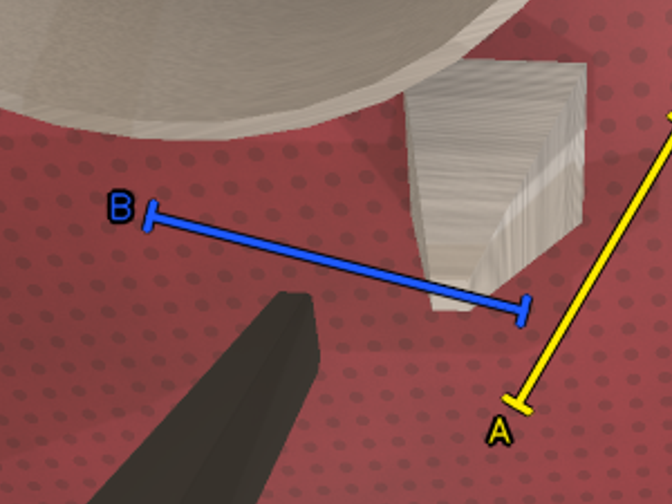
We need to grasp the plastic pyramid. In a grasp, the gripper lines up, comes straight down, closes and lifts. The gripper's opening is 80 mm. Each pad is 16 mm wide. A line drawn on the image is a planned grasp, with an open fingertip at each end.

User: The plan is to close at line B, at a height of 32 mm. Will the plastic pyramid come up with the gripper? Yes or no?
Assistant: No
